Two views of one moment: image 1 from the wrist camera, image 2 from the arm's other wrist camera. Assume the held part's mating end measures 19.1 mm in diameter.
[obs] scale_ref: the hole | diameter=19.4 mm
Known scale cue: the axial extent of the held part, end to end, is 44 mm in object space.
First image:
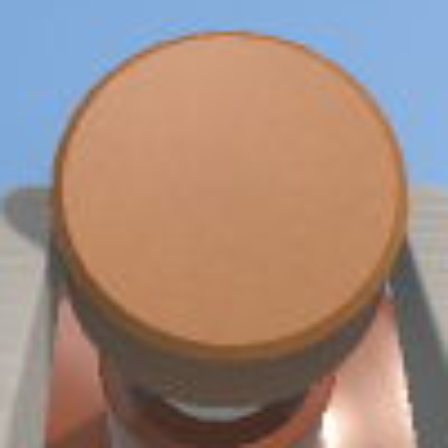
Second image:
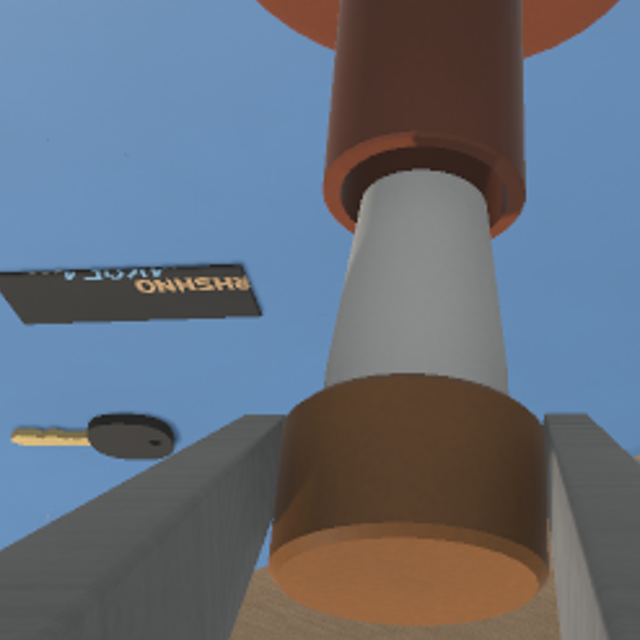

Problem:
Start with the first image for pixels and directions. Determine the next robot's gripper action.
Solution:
It's lined up and straight, so guide it straight in.
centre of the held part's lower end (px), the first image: (218, 349)
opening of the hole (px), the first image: (218, 353)
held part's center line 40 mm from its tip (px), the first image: (228, 205)
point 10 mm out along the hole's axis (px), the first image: (219, 324)
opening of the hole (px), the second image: (424, 198)
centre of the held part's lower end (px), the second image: (424, 208)
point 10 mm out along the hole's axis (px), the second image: (421, 271)
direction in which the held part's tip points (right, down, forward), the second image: [0.01, -0.83, 0.56]
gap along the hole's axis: 1.3 mm
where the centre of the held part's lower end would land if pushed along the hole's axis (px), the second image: (424, 199)
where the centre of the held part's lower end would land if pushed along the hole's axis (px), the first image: (218, 352)
